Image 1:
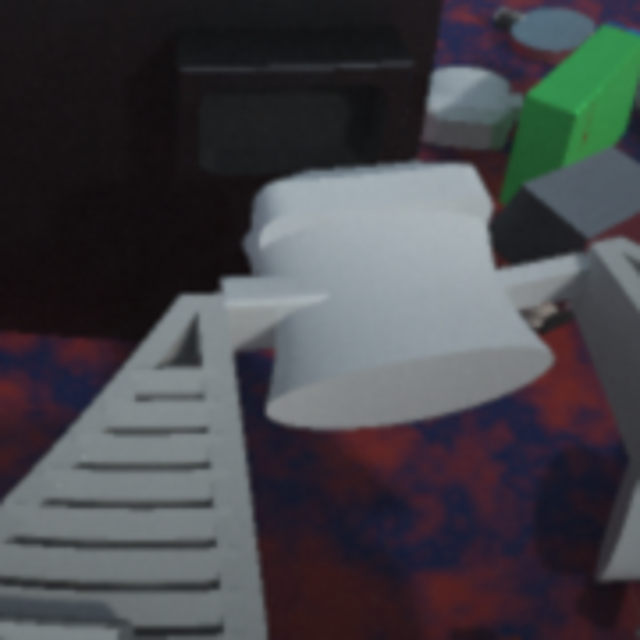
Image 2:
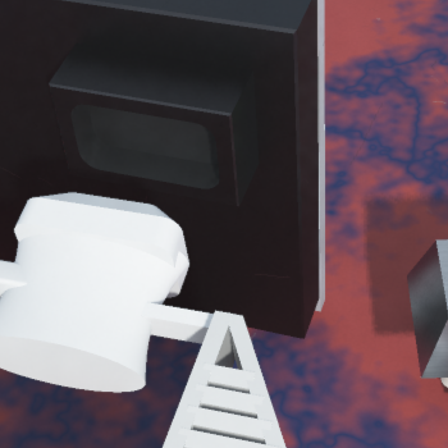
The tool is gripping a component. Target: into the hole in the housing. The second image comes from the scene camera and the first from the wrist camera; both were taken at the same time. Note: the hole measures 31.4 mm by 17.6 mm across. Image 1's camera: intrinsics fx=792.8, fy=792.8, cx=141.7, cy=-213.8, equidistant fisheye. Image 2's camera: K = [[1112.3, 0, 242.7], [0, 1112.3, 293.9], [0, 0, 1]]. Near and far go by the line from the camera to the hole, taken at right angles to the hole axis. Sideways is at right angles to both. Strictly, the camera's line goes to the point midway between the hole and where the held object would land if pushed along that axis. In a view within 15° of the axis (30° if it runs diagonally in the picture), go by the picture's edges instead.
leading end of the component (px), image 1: (356, 193)
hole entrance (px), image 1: (293, 131)
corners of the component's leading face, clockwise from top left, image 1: (293, 172), (428, 160), (414, 211), (285, 223)
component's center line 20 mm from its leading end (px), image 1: (391, 305)
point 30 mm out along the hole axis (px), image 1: (320, 249)
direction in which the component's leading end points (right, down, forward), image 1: [0.00, -0.27, 0.96]
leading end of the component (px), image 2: (116, 215)
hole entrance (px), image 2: (145, 147)
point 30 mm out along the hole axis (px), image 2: (87, 250)
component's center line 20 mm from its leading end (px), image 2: (80, 302)
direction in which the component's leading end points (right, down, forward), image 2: [0.26, -0.80, 0.54]
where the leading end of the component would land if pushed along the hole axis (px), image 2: (164, 128)
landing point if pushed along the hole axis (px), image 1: (326, 99)

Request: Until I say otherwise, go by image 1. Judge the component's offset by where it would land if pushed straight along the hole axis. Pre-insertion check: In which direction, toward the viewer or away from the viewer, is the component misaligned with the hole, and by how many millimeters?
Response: Toward the viewer, 4.3 mm

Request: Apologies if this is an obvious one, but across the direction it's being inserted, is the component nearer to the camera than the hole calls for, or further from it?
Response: nearer

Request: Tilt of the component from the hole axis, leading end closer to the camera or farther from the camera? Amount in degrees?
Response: 7° closer

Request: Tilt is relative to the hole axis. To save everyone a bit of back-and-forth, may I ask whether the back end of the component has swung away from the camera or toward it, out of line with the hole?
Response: Away

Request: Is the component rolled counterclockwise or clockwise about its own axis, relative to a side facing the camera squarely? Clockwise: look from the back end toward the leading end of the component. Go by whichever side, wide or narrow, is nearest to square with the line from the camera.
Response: clockwise

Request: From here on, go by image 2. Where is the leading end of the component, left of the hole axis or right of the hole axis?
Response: right

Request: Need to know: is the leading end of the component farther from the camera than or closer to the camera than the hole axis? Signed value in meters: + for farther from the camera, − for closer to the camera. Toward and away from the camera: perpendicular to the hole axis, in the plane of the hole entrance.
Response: -0.0078

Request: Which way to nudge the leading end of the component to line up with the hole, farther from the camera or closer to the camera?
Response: farther
